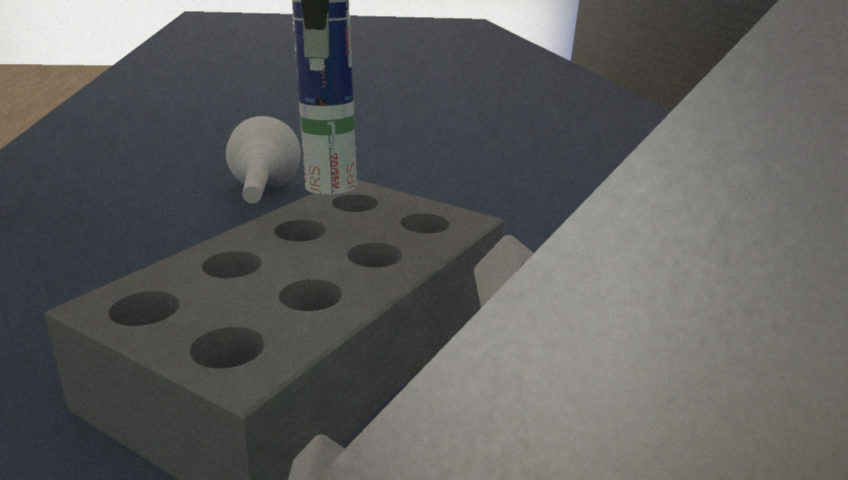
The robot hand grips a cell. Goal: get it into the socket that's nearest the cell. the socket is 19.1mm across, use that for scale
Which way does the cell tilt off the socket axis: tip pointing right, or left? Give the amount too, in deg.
right, 2.1 deg

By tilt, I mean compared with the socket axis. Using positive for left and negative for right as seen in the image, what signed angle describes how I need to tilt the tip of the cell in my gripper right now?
2.1°

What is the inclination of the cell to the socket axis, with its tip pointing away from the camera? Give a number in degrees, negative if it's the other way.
-2.4

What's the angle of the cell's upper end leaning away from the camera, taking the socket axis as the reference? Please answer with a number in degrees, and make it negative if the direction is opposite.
+2.4

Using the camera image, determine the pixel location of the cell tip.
(331, 187)

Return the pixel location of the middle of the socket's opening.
(300, 230)

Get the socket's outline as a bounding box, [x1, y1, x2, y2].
[274, 219, 326, 241]

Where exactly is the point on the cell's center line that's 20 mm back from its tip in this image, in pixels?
(328, 132)

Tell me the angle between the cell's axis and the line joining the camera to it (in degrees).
71.4 deg

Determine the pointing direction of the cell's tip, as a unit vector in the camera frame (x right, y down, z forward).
[0.00, 0.92, 0.40]

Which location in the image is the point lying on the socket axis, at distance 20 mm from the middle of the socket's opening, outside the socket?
(298, 179)

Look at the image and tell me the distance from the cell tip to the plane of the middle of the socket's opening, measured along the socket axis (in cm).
1.70 cm

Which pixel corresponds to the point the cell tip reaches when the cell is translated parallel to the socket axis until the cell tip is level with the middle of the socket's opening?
(332, 230)
